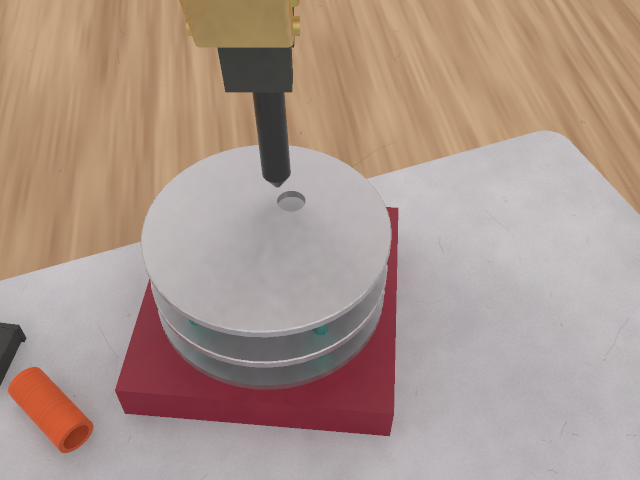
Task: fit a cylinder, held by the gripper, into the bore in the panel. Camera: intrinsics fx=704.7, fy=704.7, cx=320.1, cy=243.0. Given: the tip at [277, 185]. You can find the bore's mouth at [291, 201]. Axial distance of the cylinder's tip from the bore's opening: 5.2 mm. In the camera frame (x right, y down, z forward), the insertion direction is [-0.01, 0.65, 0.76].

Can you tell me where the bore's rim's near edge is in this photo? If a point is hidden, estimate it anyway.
[291, 211]
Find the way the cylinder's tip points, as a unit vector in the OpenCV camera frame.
[0.03, 0.67, 0.74]
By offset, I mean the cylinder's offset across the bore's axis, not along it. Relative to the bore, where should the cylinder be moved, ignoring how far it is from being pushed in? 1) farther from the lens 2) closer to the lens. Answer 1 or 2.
2
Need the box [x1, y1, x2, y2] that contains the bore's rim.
[276, 190, 305, 211]
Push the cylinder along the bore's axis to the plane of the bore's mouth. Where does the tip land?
[278, 196]
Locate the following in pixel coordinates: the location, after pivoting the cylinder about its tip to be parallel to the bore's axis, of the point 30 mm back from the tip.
[274, 117]
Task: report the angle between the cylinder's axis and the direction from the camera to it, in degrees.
47 deg
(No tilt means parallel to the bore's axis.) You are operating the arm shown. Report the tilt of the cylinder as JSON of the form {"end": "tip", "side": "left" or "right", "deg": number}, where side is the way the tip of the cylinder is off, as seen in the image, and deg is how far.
{"end": "tip", "side": "right", "deg": 2}
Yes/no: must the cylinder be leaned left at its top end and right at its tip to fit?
no
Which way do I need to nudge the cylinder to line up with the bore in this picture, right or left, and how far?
Right, 4 mm
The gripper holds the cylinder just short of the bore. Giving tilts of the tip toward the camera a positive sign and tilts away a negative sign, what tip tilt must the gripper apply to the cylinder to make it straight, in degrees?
-2°
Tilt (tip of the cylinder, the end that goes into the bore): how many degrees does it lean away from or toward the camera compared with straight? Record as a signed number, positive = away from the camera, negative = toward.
-2°
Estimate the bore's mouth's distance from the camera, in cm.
24.7 cm
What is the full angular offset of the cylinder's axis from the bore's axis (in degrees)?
3 deg
